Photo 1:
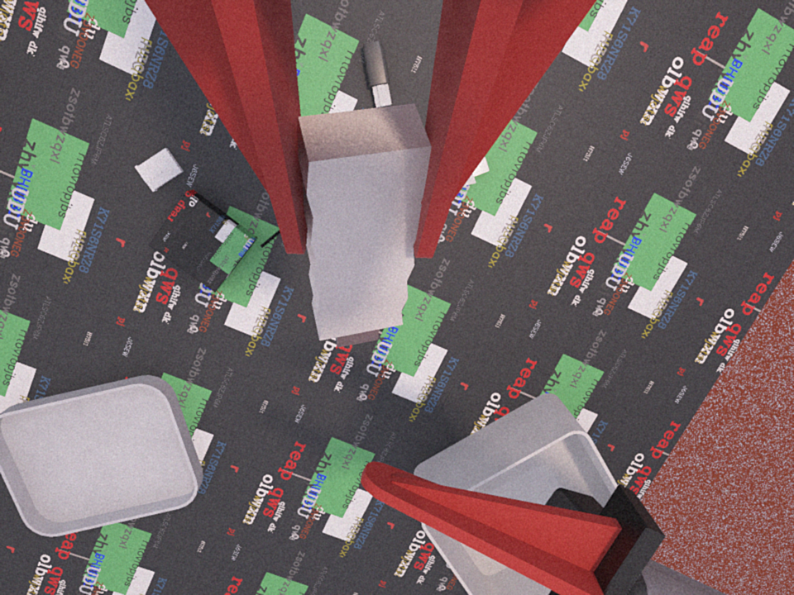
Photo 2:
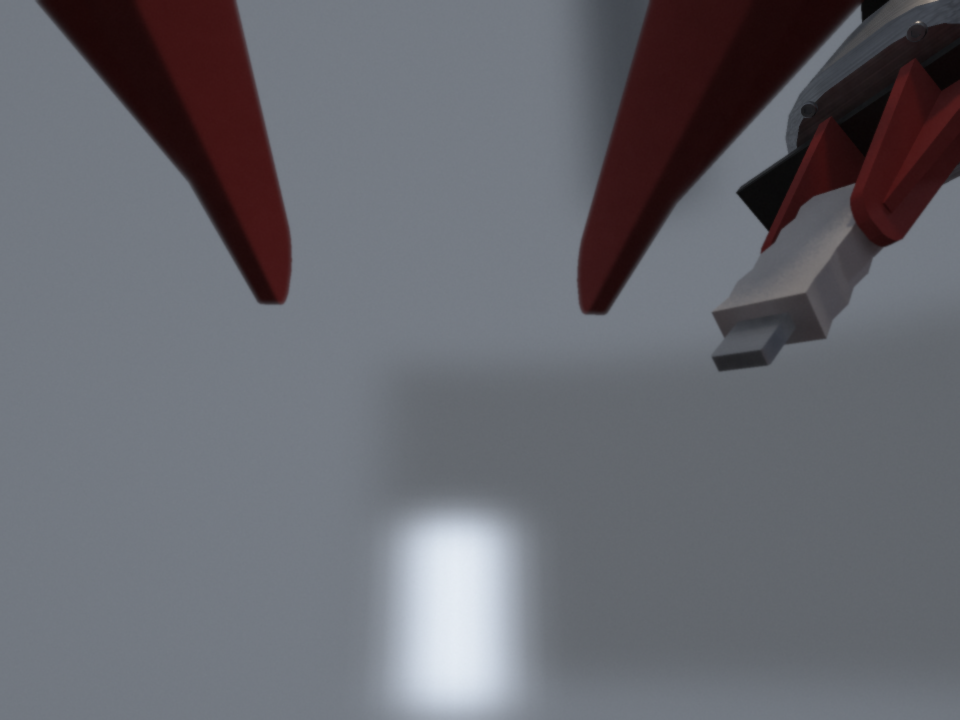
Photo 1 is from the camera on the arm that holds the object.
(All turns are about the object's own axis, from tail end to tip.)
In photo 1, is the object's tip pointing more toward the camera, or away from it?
Away
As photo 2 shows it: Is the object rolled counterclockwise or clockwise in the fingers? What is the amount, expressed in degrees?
Clockwise, 13.8 degrees
